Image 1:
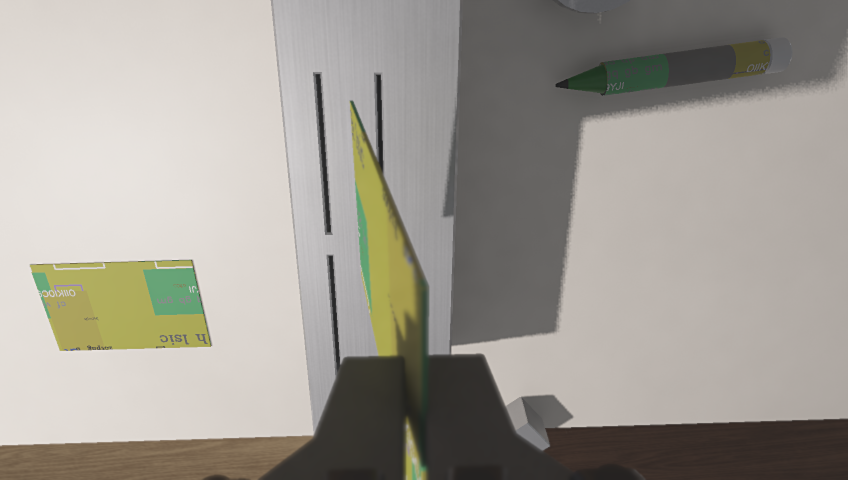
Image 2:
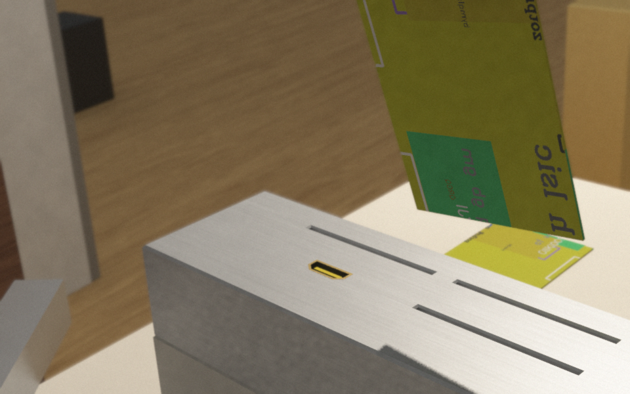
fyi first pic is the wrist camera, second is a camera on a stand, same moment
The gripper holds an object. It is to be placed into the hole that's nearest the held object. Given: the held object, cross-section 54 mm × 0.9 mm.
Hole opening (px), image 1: [380, 158]
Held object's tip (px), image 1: [357, 196]
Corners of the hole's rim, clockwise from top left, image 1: [376, 77], [381, 77], [384, 231], [380, 231]
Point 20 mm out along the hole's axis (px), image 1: [375, 174]
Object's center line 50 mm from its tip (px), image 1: [385, 298]
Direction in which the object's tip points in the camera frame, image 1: [-0.22, -0.48, 0.85]
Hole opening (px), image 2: [492, 337]
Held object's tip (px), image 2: [495, 223]
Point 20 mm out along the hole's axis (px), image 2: [493, 274]
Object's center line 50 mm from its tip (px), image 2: [453, 57]
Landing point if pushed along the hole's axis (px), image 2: [494, 328]
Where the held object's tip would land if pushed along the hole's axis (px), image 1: [368, 166]
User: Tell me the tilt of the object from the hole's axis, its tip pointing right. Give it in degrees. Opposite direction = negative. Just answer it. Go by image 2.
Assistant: 12.4
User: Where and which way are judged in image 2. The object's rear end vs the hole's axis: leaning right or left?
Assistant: Left
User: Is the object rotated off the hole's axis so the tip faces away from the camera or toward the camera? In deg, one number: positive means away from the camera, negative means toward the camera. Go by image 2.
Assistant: 6.7
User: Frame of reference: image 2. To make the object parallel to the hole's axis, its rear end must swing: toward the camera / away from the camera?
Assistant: Away
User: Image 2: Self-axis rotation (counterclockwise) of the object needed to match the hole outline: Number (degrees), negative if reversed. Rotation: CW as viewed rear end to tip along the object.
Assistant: -0.9
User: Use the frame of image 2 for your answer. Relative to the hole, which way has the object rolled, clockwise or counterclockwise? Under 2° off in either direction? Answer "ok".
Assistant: ok
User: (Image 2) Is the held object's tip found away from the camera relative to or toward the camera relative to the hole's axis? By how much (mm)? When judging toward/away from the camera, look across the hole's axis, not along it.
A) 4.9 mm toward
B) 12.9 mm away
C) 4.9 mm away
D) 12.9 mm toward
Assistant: C
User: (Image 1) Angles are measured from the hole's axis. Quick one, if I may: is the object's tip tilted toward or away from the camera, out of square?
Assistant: Toward
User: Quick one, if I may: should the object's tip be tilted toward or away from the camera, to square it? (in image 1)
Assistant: Away
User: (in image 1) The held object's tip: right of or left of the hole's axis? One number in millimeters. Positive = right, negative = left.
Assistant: -3.1
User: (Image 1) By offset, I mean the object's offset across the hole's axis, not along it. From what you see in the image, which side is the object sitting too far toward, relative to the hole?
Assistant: The left
